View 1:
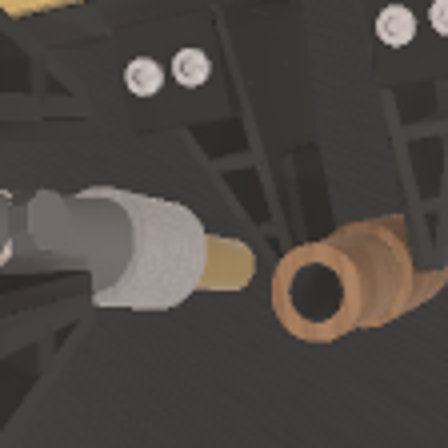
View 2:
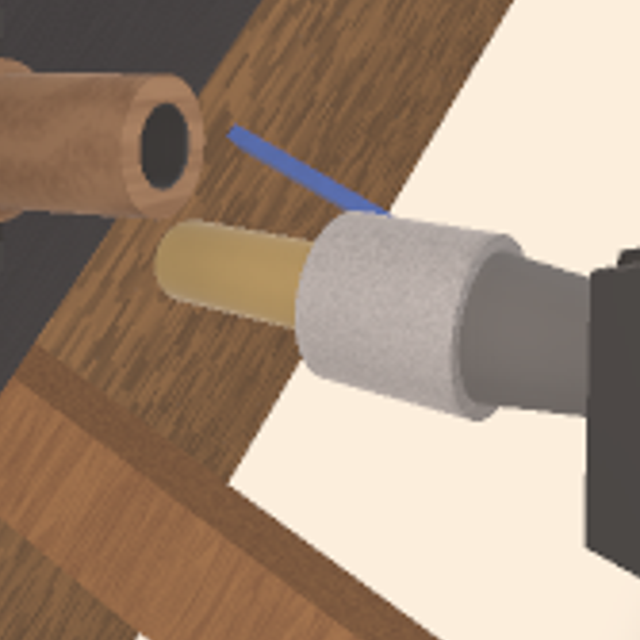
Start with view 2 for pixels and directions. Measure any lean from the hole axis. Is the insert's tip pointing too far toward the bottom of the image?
No

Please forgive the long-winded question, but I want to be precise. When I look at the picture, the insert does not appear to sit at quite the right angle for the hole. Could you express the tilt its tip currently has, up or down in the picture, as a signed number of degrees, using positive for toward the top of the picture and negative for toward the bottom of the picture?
+4°

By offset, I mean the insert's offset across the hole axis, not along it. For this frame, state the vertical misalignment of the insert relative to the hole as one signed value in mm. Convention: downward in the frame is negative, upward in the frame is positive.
-10 mm

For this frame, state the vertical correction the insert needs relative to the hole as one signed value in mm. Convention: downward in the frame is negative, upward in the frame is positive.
+10 mm

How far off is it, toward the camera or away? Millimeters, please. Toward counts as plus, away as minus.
+4 mm

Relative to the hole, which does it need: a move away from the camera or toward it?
away

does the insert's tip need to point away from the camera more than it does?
no

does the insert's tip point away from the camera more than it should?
yes

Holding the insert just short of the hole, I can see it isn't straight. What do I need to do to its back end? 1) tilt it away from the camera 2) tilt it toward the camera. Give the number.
1
